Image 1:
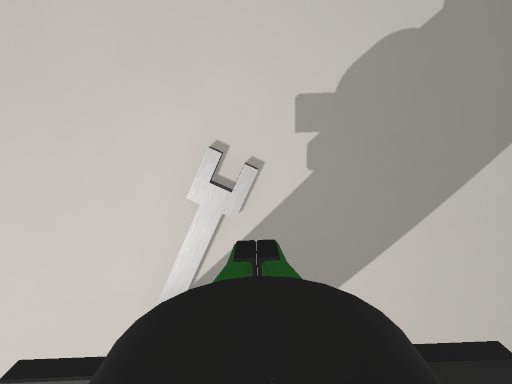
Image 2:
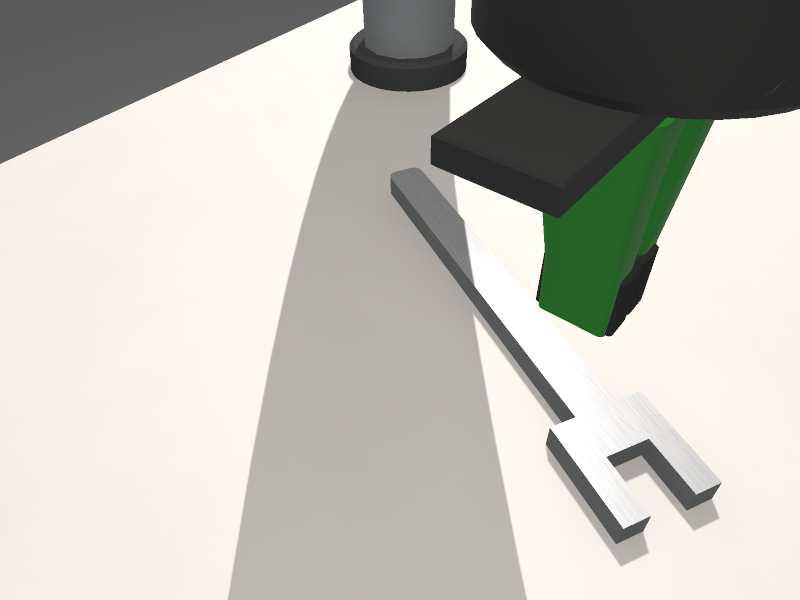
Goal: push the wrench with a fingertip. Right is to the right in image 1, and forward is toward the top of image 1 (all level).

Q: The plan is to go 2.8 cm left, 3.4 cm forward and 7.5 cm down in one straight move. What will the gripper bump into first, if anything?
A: Nothing
